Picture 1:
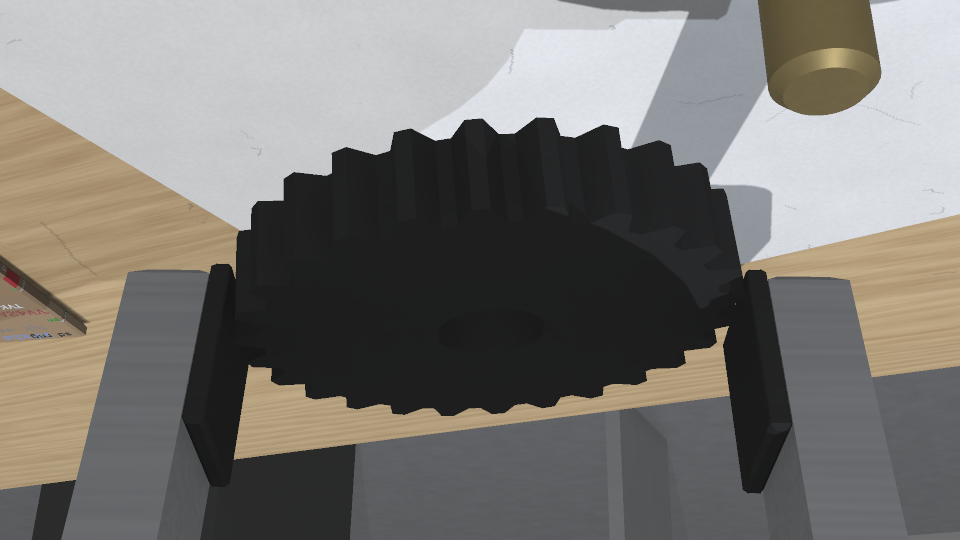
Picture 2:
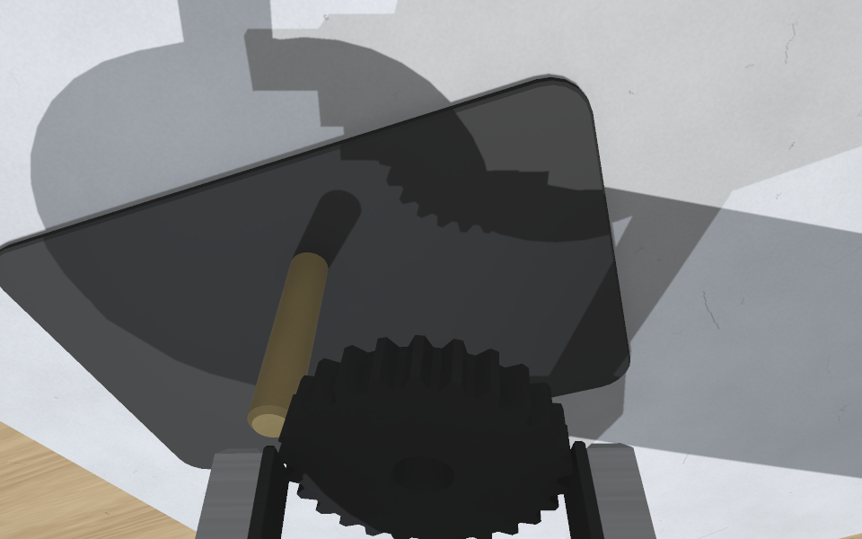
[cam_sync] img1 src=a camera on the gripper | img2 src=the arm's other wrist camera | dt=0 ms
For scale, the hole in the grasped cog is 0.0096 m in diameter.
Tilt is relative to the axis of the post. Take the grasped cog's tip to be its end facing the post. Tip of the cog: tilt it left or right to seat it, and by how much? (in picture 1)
Right by 5°
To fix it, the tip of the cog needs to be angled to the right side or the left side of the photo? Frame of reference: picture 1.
It needs to be angled to the right side.
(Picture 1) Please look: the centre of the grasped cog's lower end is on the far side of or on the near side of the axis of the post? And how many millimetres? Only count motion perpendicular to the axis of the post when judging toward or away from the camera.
far side, 6.6 mm
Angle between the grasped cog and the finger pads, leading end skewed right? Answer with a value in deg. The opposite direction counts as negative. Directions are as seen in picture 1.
-5
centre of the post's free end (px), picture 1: (825, 92)
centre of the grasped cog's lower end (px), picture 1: (484, 255)
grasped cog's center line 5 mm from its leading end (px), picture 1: (489, 305)
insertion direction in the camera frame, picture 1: [0.01, -0.90, 0.44]
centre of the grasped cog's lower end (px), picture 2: (427, 432)
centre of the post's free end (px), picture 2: (271, 426)
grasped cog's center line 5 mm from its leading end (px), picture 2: (424, 460)
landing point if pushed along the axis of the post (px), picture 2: (426, 383)
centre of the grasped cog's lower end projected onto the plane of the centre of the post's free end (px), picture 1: (486, 159)
